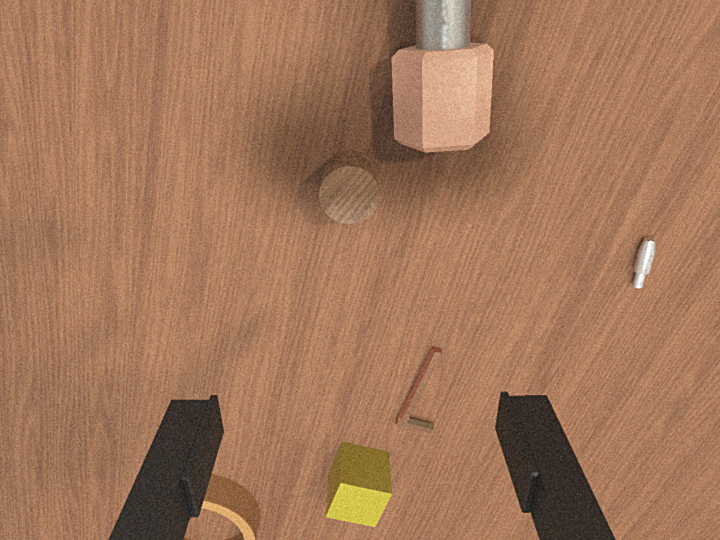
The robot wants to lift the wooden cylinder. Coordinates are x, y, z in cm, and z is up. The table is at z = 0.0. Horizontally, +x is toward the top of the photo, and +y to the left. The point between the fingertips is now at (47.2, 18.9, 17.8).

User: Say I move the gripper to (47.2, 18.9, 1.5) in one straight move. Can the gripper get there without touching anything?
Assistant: Yes

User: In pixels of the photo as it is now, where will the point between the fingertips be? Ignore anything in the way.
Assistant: (356, 188)

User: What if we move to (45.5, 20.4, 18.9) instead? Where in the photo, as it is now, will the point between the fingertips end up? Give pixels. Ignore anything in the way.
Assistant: (297, 493)

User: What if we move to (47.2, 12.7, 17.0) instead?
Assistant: (596, 387)

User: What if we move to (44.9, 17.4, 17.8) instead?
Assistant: (416, 474)

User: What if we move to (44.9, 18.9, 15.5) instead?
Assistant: (358, 413)

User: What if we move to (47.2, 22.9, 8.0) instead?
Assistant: (262, 241)

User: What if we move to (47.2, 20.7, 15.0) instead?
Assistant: (298, 343)

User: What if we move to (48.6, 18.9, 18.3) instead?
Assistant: (359, 379)

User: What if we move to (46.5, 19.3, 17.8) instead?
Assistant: (346, 431)
